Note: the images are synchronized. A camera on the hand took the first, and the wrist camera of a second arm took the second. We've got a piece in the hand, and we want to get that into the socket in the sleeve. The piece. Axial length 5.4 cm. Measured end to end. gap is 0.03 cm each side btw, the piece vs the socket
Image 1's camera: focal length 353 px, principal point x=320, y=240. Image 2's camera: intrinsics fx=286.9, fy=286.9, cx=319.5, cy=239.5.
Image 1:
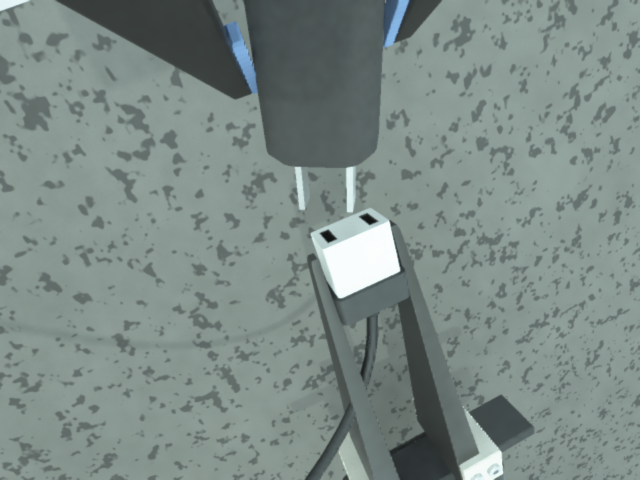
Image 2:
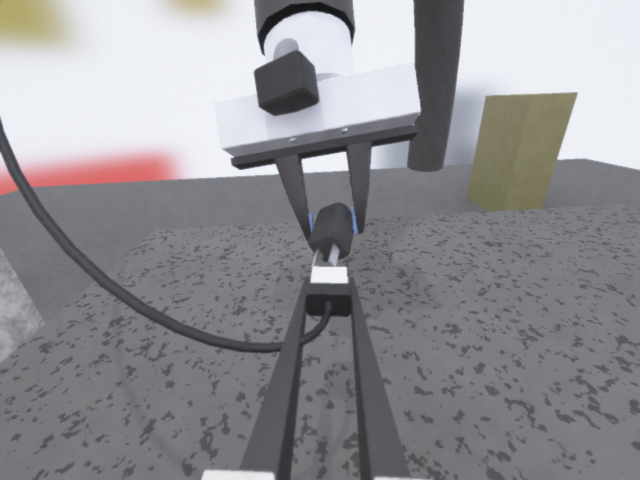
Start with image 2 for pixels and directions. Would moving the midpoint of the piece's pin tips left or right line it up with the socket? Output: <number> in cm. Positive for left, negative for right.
-0.39
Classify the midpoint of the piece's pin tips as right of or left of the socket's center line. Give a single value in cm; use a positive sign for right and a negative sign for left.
-0.39
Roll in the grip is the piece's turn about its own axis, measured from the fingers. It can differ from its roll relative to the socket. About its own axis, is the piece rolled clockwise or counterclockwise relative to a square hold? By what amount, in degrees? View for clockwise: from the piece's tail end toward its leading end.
clockwise, 22°
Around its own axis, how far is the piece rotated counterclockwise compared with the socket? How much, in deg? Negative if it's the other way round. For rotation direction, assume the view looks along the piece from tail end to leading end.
-30
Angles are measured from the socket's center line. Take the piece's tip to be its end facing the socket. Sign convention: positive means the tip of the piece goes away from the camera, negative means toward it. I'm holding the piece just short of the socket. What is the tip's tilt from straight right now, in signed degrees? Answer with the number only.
12
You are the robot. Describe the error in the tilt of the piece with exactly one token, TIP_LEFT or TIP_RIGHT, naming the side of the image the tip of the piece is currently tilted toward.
TIP_LEFT
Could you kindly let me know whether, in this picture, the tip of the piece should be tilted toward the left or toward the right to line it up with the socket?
The tip should be tilted toward the right.
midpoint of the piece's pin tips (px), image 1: x=327, y=205
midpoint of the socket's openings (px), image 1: x=348, y=227
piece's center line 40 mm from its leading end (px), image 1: x=319, y=36
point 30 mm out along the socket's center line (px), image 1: x=318, y=122
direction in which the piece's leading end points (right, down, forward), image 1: [0.05, 0.80, 0.60]
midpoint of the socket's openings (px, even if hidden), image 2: x=329, y=275
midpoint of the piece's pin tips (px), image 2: x=323, y=266
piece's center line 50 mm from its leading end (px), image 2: x=336, y=219
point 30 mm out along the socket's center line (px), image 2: x=330, y=249
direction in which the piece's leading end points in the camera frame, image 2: [-0.21, 0.65, -0.73]
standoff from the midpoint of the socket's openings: 0.86 cm
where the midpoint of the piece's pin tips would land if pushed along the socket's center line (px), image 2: x=322, y=275
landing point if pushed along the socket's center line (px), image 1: x=336, y=232
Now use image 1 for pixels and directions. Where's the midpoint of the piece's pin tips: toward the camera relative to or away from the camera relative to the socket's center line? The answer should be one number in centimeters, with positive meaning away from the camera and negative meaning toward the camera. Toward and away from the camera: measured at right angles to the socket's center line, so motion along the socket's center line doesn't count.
-0.11
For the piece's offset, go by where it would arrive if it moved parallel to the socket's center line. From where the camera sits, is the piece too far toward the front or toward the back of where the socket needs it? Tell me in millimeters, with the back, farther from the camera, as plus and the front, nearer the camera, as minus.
-1.1 mm
